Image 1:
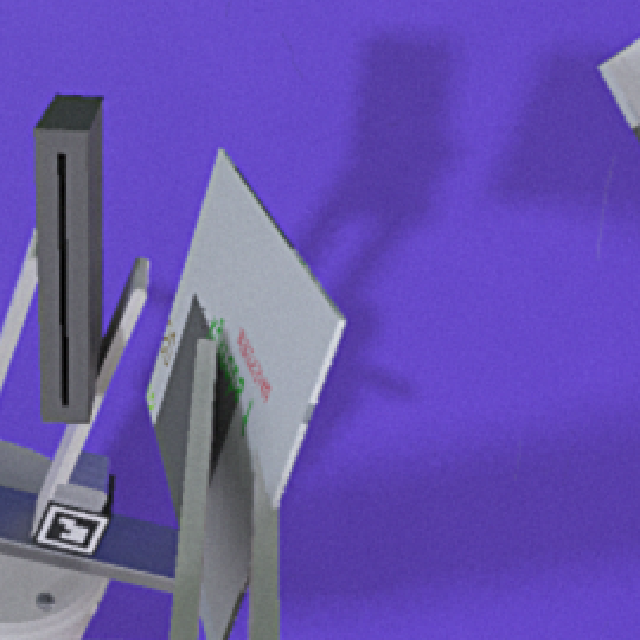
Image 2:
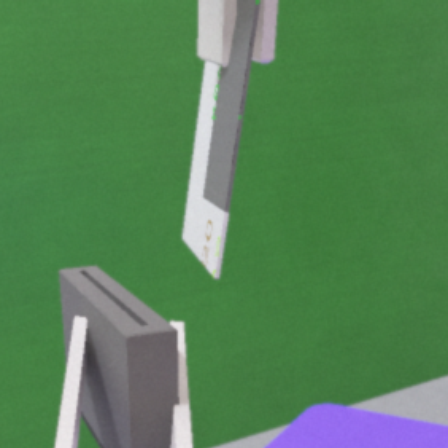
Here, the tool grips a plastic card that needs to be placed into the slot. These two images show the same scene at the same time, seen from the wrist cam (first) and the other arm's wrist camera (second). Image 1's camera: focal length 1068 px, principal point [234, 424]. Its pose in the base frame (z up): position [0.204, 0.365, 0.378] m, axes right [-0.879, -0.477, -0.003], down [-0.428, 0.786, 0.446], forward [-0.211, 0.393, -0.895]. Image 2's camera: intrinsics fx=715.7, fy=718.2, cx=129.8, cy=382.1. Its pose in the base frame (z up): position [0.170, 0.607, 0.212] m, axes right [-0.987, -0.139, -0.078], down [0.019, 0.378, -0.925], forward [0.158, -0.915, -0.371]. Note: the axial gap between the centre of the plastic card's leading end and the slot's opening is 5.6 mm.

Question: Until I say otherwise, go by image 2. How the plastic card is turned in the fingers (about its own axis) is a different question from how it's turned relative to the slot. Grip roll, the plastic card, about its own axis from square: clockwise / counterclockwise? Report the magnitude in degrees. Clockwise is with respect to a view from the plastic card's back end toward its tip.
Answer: 14° clockwise
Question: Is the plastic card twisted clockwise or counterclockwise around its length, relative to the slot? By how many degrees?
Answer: 14° clockwise
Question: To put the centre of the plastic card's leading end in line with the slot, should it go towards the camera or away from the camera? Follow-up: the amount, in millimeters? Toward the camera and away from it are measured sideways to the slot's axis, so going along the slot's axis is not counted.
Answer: 12.4 mm towards
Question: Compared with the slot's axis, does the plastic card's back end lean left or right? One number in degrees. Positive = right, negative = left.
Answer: 8
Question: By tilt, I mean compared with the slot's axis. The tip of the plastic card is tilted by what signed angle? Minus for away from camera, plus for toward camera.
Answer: +2°
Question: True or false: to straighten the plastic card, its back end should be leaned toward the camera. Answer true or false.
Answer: true
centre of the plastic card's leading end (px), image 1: [183, 278]
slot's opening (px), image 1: [63, 286]
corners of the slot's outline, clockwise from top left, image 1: [57, 156], [65, 156], [68, 403], [61, 403]
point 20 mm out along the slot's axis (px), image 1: [51, 322]
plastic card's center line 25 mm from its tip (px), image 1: [202, 326]
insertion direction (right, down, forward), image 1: [-0.03, -0.45, 0.89]
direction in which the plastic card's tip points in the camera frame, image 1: [-0.18, -0.47, 0.87]
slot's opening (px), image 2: [108, 294]
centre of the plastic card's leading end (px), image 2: [198, 256]
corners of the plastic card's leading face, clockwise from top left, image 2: [183, 239], [186, 240], [217, 278], [213, 277]
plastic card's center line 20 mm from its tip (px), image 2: [209, 172]
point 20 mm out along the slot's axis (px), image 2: [104, 207]
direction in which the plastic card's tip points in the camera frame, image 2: [-0.11, 0.94, 0.34]
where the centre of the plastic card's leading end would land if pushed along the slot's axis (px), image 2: [198, 278]
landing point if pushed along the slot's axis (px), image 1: [183, 269]
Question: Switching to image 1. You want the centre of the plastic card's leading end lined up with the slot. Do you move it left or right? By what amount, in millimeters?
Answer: 23.5 mm left
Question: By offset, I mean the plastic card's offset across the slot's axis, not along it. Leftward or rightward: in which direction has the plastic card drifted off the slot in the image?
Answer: Rightward
